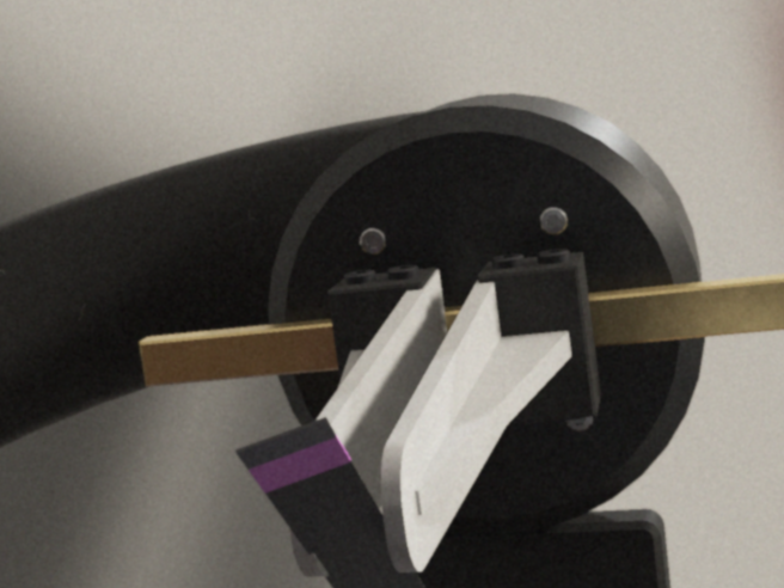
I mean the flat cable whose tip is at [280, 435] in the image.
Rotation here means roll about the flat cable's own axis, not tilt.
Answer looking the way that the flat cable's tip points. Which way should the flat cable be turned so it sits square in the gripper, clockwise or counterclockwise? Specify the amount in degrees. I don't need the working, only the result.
17 deg counterclockwise
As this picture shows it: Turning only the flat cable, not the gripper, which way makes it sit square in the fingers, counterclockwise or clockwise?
Clockwise
